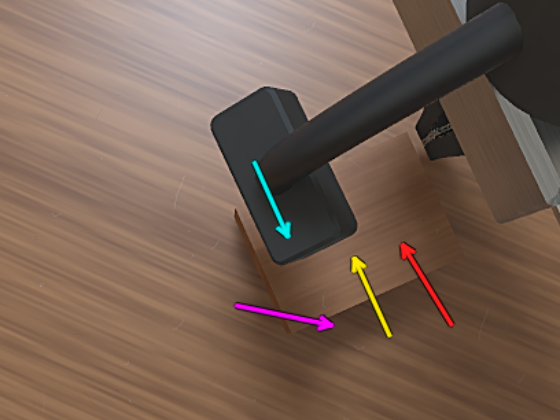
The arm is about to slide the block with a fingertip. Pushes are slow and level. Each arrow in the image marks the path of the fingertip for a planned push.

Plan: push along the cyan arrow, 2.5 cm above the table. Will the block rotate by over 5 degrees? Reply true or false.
true
